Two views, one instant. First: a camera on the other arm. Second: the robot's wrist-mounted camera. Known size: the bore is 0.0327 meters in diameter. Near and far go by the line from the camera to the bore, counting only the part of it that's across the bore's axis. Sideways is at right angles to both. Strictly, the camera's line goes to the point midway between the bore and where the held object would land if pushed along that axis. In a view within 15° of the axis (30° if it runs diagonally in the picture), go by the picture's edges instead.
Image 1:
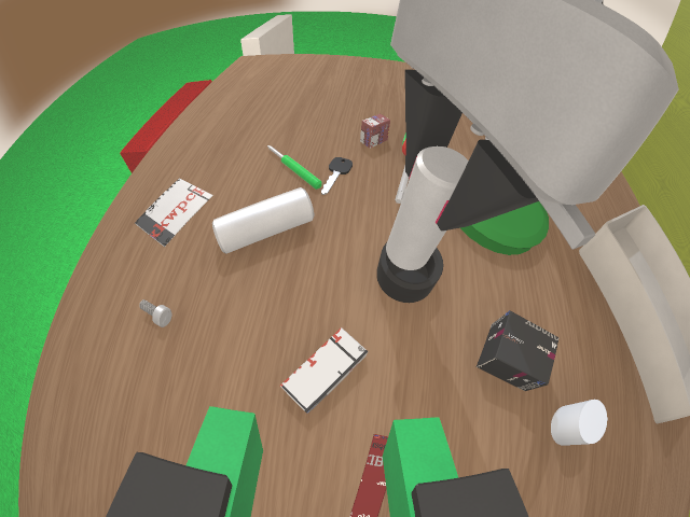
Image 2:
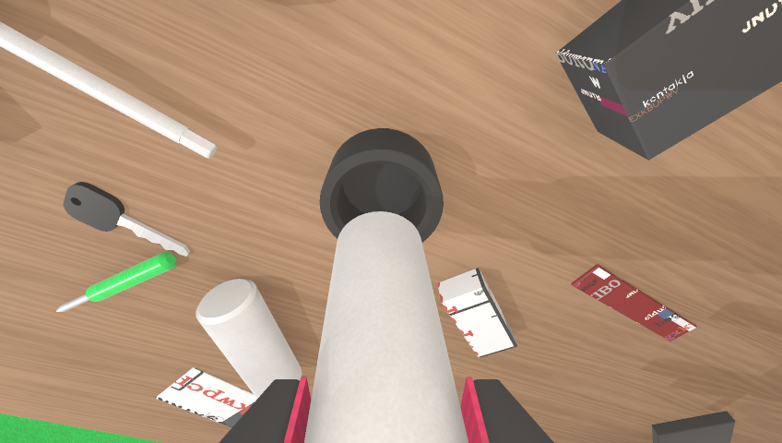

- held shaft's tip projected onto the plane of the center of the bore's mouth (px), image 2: (380, 224)
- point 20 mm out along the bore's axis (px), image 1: (419, 243)
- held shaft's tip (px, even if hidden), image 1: (407, 252)

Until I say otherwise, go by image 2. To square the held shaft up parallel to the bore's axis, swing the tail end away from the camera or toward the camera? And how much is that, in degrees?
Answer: 2 degrees away

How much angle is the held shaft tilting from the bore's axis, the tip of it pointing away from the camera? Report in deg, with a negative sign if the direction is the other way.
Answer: 2
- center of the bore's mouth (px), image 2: (381, 208)
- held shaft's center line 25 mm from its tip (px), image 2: (381, 300)
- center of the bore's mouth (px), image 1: (412, 259)
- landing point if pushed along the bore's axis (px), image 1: (403, 261)
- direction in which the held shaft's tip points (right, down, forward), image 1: [-0.07, 0.49, 0.87]
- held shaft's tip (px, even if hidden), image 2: (379, 244)

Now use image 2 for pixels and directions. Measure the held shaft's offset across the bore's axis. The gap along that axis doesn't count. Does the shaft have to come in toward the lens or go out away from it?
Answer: in

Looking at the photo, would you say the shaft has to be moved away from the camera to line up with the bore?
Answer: No
